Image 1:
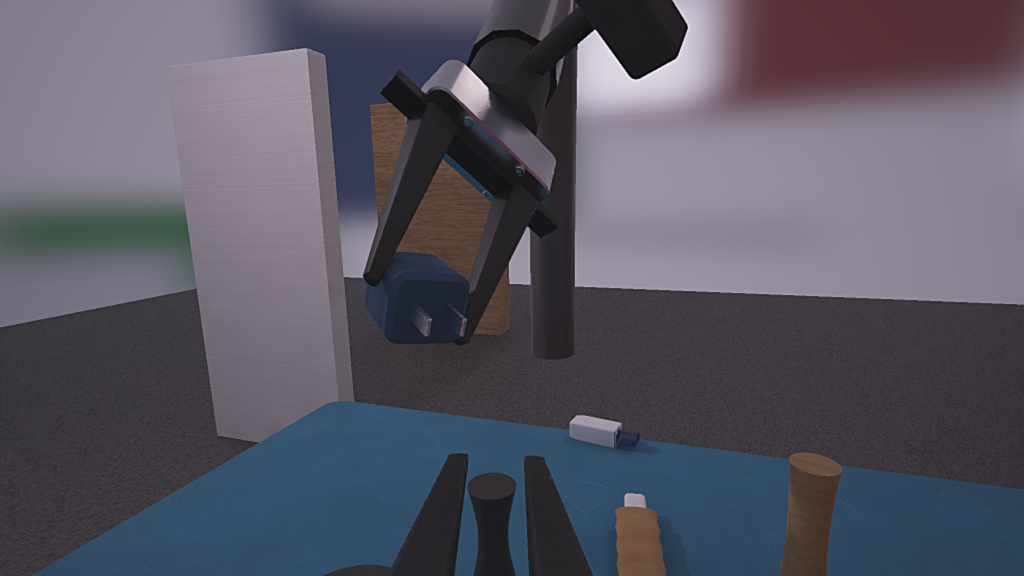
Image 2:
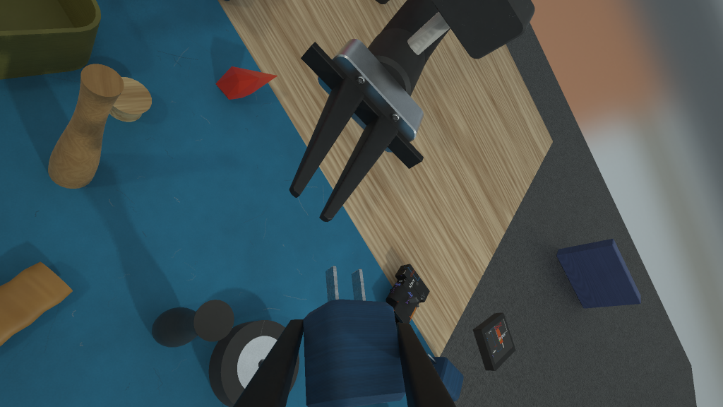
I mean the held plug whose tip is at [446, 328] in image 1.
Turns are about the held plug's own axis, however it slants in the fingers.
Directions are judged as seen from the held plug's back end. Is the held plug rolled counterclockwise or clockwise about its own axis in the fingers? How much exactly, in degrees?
Clockwise, 31°

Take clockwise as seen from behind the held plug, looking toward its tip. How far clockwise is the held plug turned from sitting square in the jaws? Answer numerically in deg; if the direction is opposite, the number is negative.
31
